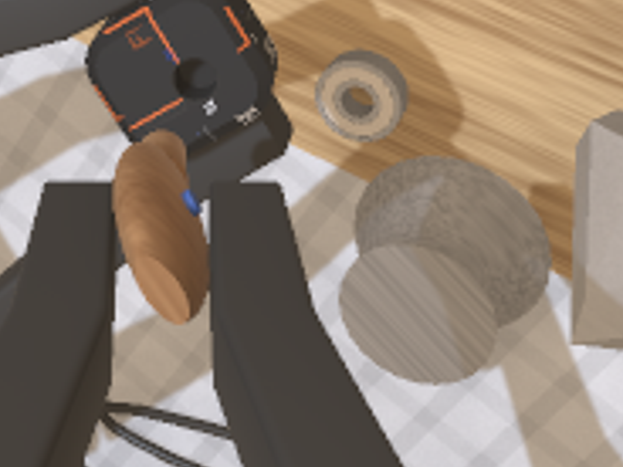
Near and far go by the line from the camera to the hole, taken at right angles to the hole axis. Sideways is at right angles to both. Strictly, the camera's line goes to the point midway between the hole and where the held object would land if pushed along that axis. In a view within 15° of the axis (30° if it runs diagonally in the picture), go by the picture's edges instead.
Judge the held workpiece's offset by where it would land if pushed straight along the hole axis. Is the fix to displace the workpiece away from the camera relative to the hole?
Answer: No

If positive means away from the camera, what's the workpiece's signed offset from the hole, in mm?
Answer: +1.1 mm

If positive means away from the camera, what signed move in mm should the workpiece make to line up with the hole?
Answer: -1.1 mm

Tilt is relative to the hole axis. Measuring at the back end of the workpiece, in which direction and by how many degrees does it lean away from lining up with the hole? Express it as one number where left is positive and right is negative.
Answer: -8°
